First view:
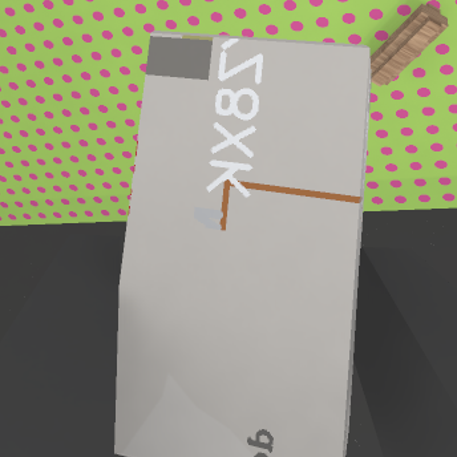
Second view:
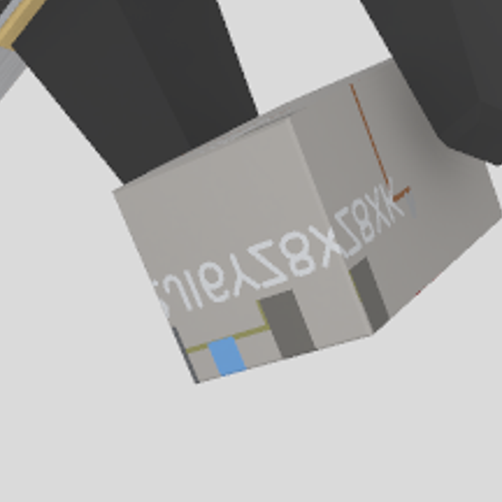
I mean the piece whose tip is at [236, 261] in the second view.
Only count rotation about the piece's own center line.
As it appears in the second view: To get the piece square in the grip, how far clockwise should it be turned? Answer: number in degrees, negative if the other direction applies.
-20

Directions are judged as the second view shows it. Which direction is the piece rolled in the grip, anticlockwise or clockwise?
Clockwise
